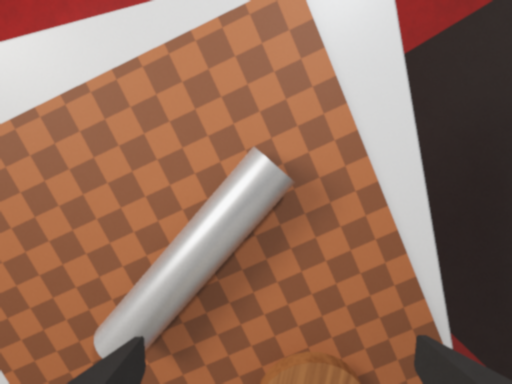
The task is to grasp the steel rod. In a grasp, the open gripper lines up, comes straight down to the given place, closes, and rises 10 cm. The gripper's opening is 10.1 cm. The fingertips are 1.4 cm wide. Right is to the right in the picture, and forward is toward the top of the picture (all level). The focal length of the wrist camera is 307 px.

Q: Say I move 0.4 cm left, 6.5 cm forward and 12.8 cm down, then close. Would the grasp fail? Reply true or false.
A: true
